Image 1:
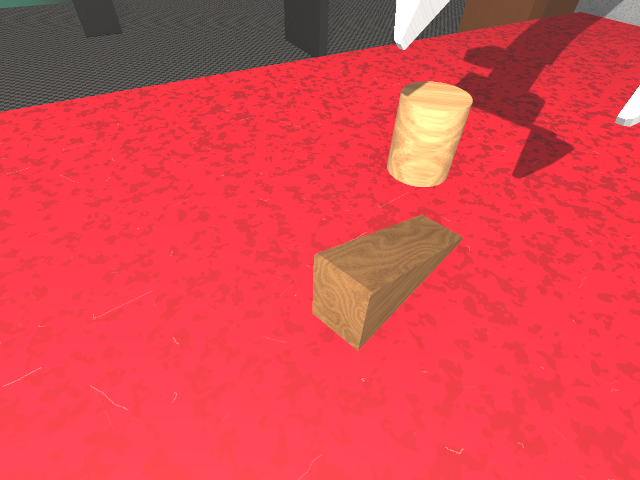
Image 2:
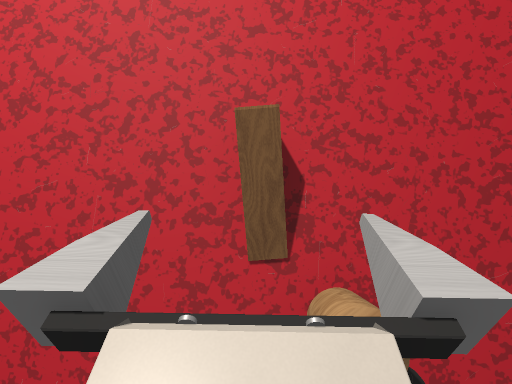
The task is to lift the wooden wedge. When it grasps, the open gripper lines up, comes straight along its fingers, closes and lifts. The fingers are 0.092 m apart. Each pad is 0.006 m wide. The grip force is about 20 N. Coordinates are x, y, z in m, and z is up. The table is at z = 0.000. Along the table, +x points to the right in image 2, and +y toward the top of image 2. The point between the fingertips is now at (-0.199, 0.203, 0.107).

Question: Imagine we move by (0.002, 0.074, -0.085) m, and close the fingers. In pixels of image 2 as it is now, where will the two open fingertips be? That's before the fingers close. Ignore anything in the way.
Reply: (199, 124) and (320, 125)

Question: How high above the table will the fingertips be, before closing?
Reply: 0.022 m

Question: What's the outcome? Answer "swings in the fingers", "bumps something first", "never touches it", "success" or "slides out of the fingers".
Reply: success

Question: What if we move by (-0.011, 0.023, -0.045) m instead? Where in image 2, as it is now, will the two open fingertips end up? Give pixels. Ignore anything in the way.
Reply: (161, 181) and (314, 183)

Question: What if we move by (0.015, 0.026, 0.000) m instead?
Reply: (186, 156) and (390, 159)

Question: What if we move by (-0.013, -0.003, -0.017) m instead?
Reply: (137, 223) and (322, 226)

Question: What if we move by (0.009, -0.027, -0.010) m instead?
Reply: (176, 275) and (376, 278)
